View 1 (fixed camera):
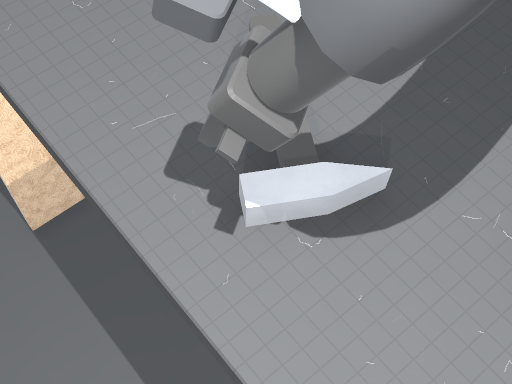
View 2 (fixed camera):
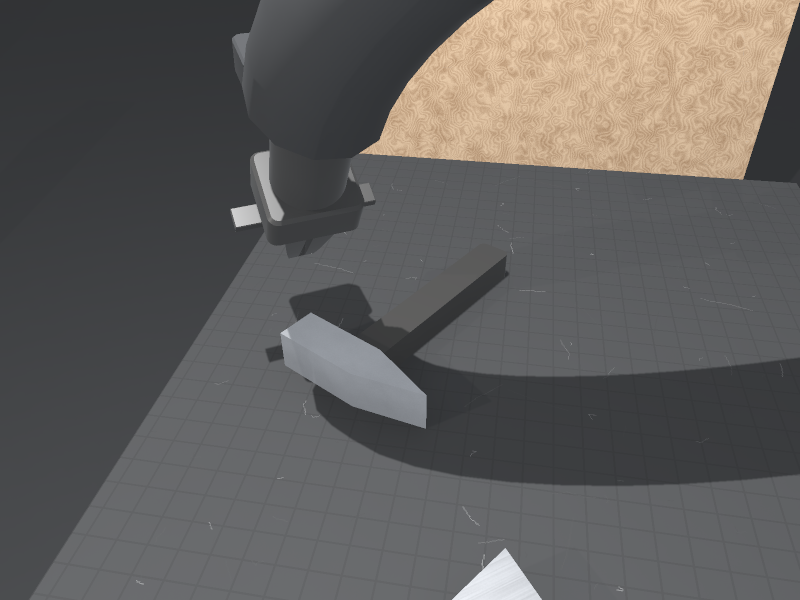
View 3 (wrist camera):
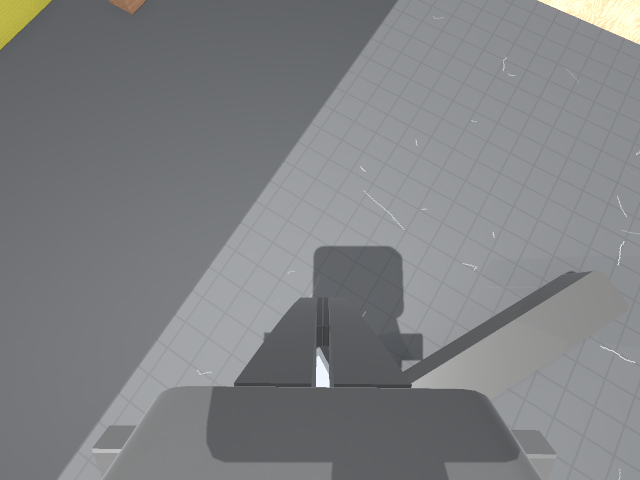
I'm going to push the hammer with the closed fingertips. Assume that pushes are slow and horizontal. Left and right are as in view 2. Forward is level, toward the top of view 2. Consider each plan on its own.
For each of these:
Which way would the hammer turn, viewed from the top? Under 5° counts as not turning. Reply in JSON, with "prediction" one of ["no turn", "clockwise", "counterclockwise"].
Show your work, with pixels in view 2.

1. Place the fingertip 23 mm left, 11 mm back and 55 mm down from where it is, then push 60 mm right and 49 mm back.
Center of mass: [354, 360]
Path: [274, 317] to [347, 358]
Looking along the push, its line passes 2 mm right of the center of mass.
That leaves almost no lever to turn it.
Answer: {"prediction": "no turn"}

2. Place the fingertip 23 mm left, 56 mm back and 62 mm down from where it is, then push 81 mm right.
Center of mass: [354, 360]
Path: [267, 362] to [378, 362]
Looking along the push, its line passes 5 mm left of the center of mass.
Pushing on the left turns it clockwise.
Answer: {"prediction": "clockwise"}
